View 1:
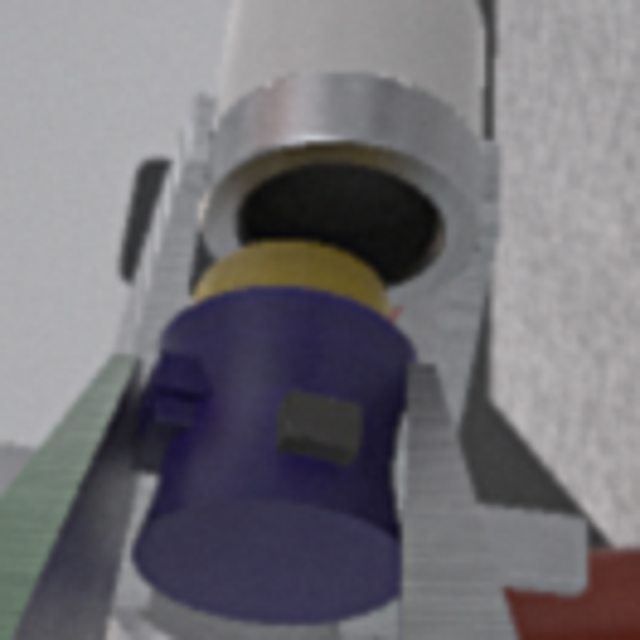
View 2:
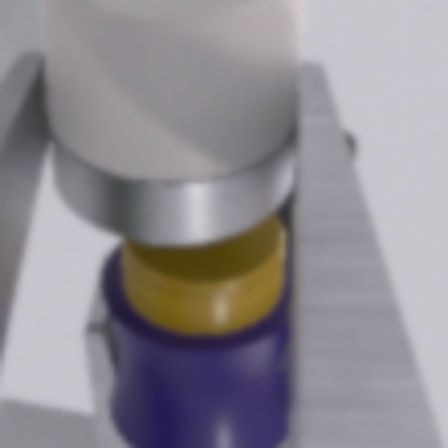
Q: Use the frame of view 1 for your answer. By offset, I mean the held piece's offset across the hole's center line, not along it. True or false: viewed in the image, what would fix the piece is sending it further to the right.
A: True
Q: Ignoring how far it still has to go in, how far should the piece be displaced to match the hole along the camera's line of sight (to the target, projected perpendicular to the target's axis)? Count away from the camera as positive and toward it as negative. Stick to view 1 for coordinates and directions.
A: -3.0 mm
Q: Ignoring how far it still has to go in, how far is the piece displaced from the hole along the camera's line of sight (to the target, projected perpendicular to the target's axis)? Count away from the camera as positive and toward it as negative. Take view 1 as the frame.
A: +3.0 mm
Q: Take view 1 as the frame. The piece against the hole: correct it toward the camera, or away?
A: toward the camera
